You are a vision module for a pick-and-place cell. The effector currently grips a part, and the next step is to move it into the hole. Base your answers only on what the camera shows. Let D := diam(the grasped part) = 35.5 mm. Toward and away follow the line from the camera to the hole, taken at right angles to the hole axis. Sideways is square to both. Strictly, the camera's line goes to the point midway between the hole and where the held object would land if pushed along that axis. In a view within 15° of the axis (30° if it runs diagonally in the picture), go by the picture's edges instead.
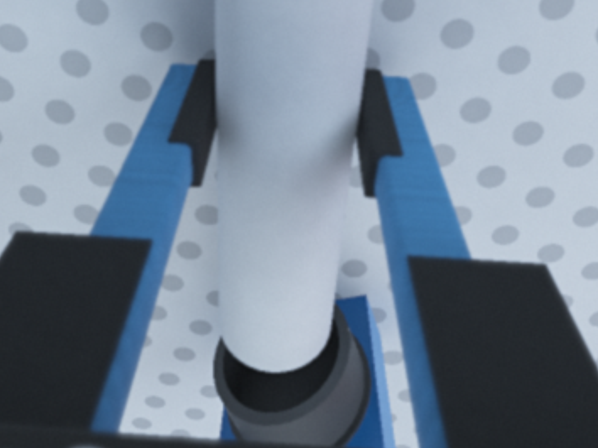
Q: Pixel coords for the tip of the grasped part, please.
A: (275, 317)
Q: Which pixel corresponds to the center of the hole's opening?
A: (280, 348)
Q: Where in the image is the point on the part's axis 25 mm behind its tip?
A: (278, 261)
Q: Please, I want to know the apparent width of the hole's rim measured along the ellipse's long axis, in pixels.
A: 128
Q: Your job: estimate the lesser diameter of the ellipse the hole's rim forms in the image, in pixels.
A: 105
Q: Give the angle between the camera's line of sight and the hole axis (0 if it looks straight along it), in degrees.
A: 38
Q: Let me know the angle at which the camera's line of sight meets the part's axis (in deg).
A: 37
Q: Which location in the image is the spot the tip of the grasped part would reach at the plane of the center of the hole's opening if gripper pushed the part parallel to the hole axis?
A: (281, 330)
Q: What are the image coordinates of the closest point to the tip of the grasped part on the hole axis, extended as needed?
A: (273, 334)
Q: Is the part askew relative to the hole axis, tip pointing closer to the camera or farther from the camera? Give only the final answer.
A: farther
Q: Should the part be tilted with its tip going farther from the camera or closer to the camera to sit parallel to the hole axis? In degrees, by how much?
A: 8° closer
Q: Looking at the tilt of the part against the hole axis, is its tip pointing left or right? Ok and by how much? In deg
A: 18° left
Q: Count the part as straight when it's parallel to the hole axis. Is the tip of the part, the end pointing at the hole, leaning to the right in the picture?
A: No
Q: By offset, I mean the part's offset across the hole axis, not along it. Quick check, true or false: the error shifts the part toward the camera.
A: False
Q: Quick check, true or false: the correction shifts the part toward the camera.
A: True
